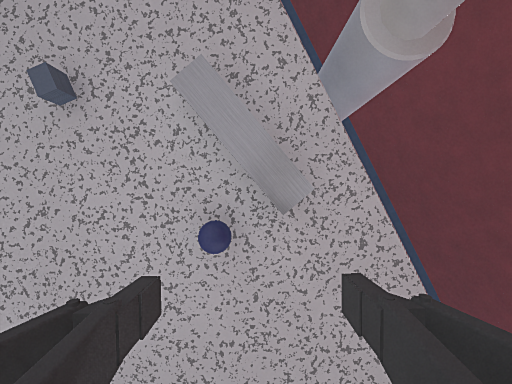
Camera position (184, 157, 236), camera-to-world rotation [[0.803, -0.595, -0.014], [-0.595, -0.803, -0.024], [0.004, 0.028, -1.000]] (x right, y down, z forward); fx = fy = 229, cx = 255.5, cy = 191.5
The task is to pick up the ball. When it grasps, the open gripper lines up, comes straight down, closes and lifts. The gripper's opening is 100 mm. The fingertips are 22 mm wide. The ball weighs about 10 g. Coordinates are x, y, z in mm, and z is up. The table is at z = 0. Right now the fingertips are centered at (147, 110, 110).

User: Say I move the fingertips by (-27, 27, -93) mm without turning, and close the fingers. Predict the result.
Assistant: It's held firmly, and lifts cleanly.

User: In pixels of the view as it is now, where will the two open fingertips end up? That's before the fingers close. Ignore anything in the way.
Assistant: (161, 242) and (265, 241)
